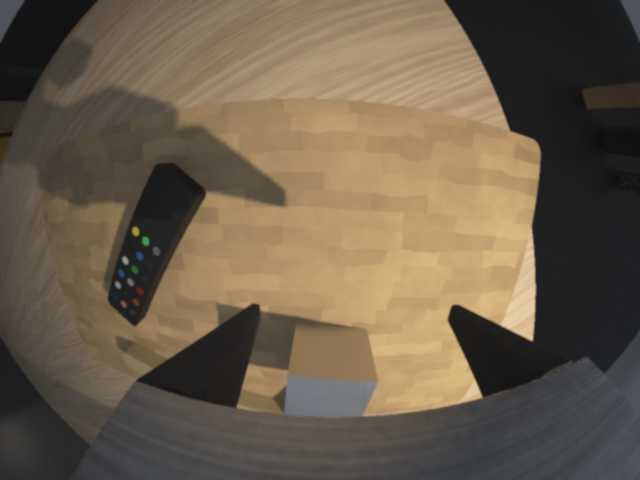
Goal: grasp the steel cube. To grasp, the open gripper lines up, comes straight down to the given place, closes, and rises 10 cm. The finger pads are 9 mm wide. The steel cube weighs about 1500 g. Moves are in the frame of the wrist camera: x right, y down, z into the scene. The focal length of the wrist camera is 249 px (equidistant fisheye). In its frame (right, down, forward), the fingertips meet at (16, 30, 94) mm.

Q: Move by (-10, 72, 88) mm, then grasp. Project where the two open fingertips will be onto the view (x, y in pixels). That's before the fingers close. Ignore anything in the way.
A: (278, 364) and (375, 366)

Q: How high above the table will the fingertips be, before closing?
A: 19 mm

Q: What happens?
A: It's held firmly, and lifts cleanly.

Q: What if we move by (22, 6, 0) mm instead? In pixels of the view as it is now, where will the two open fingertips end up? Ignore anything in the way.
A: (314, 327) and (485, 319)

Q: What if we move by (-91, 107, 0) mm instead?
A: (146, 446) and (258, 479)
